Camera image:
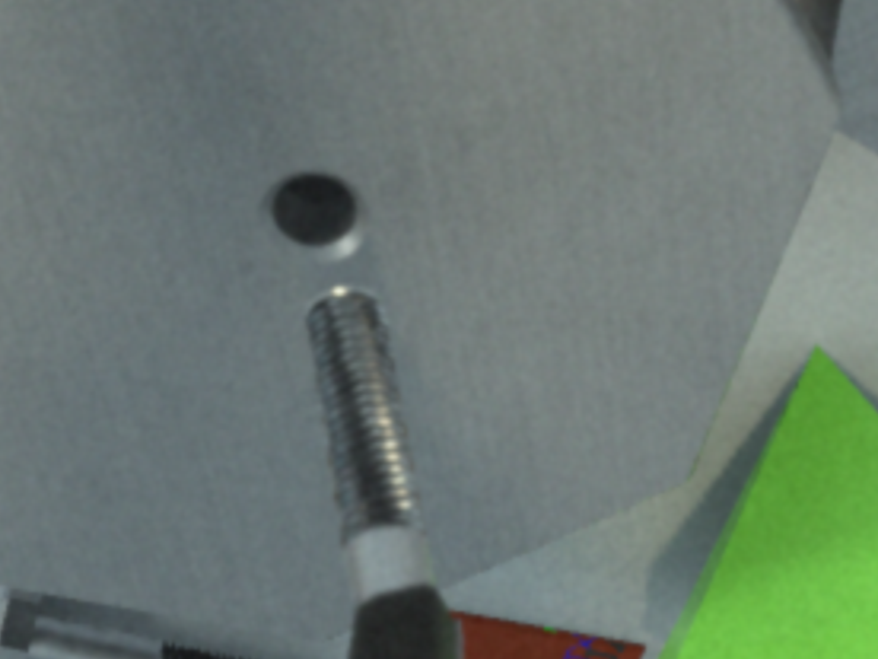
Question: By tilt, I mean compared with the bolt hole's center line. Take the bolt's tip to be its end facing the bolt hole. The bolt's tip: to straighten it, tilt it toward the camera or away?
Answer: Away, by 19°.
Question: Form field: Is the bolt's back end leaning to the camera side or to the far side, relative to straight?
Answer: The back end leans 19° to the far side.
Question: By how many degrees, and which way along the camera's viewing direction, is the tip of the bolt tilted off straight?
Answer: 19° toward the camera
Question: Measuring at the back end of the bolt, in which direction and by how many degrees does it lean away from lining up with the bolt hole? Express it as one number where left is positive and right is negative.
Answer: -12°
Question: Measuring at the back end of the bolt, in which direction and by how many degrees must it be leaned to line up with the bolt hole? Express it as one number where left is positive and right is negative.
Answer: +12°
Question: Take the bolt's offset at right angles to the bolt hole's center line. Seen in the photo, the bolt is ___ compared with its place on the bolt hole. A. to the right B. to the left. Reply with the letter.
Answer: A
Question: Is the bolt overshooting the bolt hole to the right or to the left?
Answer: right
